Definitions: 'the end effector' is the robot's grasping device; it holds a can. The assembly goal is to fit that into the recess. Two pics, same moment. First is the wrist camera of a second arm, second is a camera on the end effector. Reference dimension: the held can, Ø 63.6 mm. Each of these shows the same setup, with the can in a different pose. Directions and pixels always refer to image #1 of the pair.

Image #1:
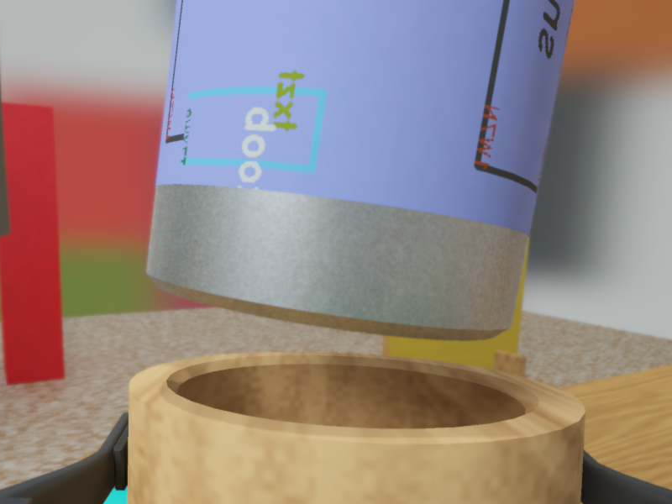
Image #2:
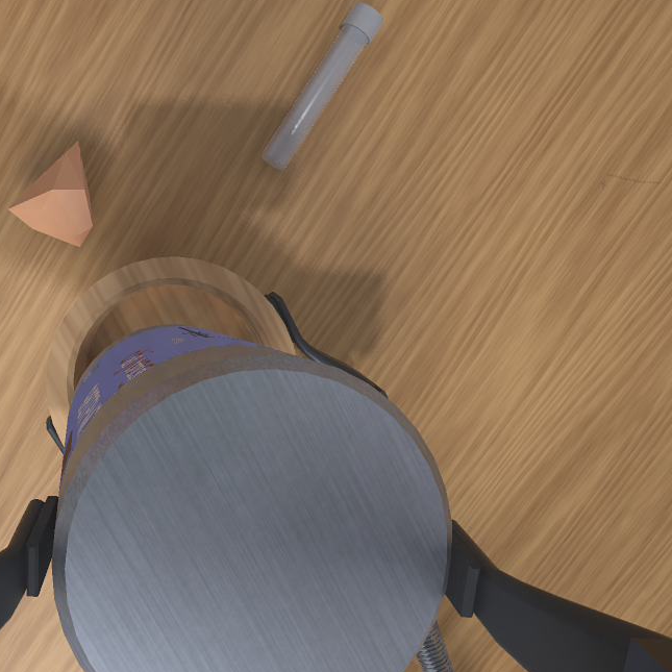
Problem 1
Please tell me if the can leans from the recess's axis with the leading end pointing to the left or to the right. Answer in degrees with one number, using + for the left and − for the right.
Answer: 6.9
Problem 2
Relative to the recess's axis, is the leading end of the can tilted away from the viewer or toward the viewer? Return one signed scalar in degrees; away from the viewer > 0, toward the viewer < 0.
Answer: 3.2
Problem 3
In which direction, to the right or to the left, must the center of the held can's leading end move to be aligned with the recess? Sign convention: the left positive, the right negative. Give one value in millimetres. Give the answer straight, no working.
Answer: -4.7

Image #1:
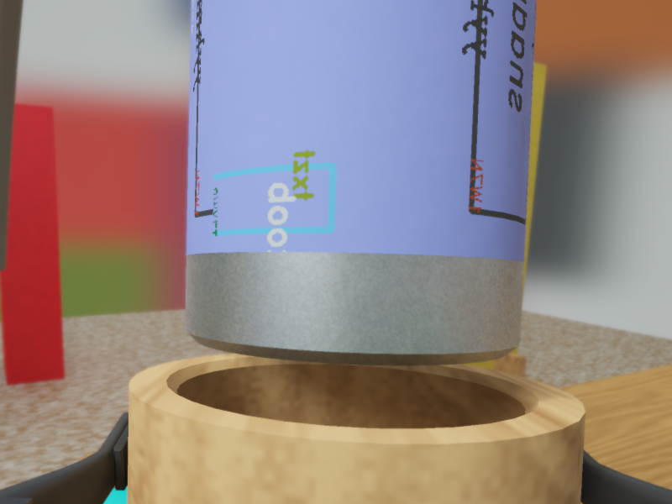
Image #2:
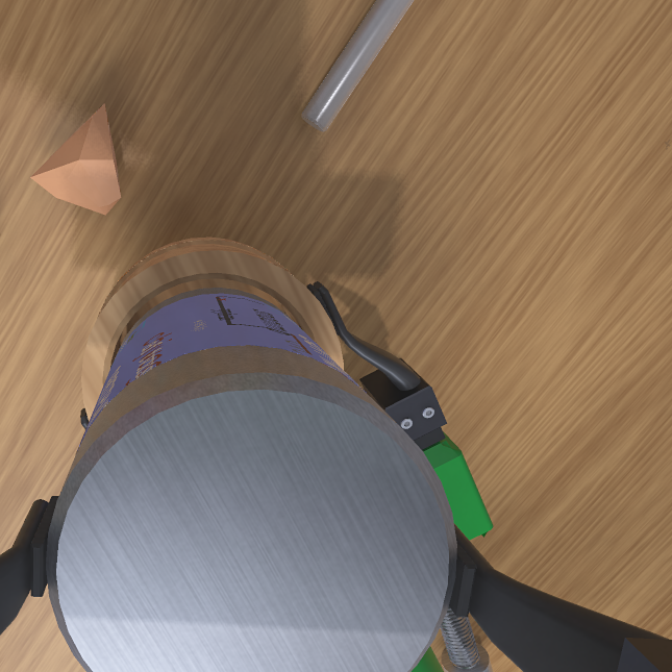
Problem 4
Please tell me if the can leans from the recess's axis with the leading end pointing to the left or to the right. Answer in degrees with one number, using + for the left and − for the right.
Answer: 0.0
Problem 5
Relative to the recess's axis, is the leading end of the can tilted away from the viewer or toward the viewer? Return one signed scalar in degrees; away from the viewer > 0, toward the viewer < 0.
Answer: 0.0
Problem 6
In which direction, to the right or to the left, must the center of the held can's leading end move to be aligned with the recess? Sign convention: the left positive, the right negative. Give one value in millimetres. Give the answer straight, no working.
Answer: 0.0

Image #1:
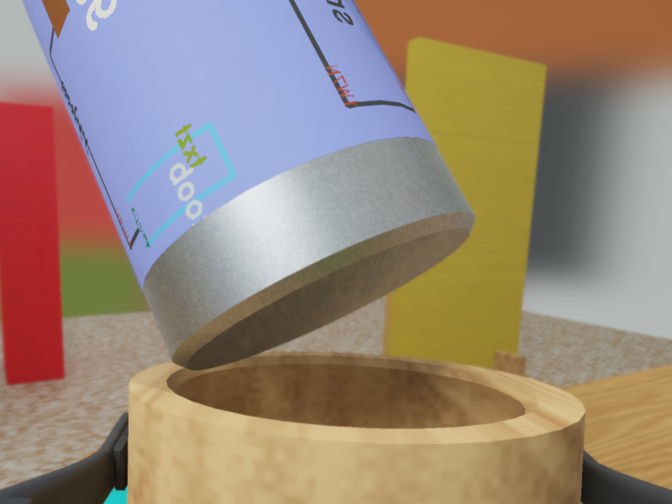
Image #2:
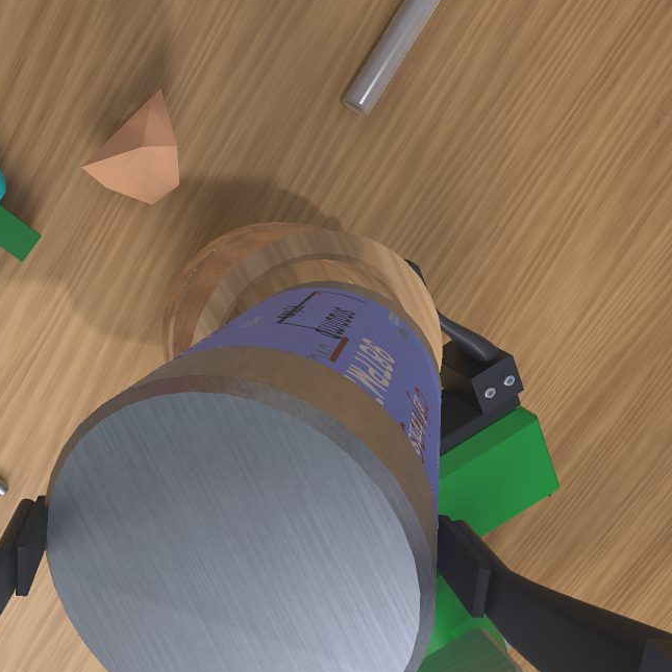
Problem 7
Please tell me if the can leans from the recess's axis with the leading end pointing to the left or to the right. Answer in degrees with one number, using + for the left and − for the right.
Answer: -27.5
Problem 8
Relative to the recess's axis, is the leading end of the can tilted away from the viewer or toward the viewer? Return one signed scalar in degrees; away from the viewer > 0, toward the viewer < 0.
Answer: -11.2
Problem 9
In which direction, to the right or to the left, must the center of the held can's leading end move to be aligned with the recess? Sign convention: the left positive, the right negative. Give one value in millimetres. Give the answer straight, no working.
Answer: -3.8

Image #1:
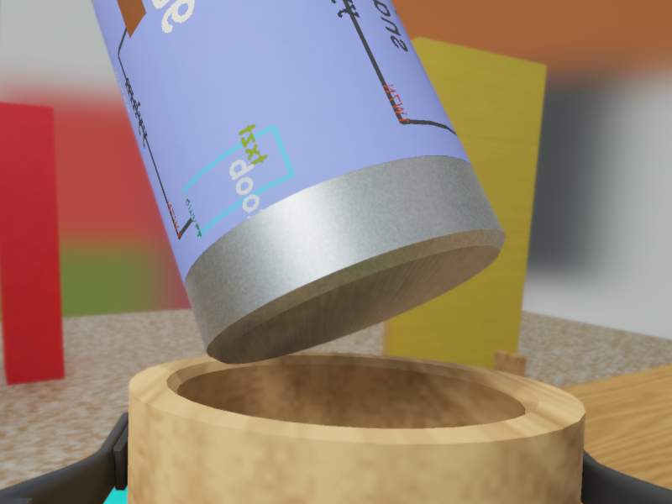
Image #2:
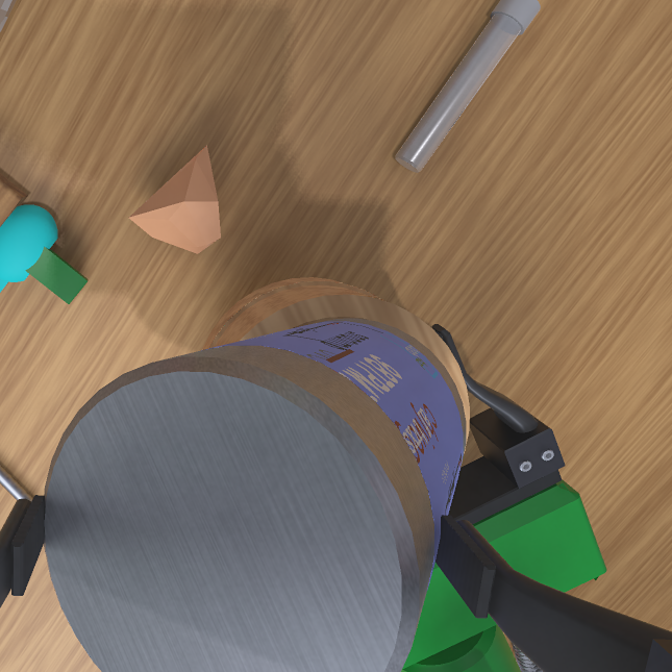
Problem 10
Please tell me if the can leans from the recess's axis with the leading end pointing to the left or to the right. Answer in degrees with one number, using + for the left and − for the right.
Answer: -23.2
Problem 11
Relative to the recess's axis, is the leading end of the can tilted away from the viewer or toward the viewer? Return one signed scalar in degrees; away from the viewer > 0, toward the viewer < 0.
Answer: -13.4
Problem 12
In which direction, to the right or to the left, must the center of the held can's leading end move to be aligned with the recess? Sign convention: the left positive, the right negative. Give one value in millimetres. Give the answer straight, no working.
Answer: 2.1
